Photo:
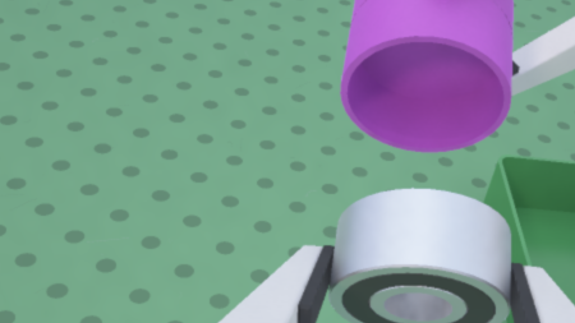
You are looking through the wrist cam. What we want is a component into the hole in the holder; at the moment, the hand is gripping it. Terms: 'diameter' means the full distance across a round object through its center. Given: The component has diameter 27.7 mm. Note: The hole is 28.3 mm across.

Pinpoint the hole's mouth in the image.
(424, 99)
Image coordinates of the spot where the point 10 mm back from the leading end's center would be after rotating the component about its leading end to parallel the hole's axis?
(418, 291)
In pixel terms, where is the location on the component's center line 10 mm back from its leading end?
(419, 292)
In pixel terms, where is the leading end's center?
(423, 235)
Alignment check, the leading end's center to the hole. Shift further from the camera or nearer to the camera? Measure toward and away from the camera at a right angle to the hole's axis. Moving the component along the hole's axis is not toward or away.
further
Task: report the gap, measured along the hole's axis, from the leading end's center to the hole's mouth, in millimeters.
29.6 mm
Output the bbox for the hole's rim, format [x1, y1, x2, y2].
[347, 41, 503, 148]
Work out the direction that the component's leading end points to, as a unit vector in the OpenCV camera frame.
[0.10, -0.89, 0.45]
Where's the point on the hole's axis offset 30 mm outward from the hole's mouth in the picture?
(411, 241)
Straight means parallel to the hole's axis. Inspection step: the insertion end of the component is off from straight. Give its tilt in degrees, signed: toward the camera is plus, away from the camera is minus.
2°
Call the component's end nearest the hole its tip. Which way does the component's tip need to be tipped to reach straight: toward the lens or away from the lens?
Away from the lens, by 2°.
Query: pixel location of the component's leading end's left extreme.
(337, 229)
